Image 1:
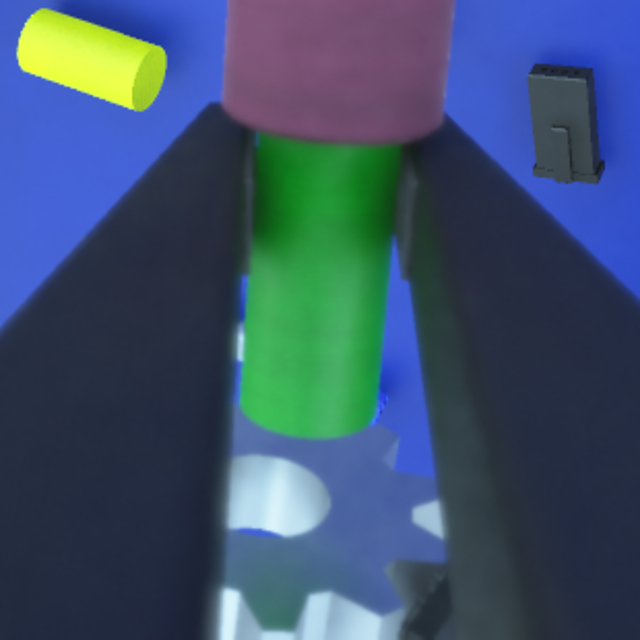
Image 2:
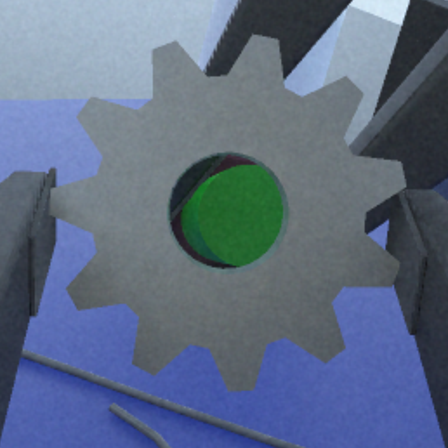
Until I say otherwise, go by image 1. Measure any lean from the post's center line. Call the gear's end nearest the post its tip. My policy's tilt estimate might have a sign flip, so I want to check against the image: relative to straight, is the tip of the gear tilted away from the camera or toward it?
The tip is tilted toward the camera.

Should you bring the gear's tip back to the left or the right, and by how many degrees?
The left, 3°

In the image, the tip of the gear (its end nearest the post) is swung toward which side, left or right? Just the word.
right

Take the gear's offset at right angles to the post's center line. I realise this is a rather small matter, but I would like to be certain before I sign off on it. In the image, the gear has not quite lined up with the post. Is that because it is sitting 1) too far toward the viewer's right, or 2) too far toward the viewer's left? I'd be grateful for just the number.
2

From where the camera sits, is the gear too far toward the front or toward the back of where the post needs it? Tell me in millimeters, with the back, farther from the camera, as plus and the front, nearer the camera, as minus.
+2 mm

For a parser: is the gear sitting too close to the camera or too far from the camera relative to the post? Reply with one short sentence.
It is too far from the camera.

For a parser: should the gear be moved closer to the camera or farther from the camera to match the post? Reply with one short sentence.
It should be moved closer to the camera.
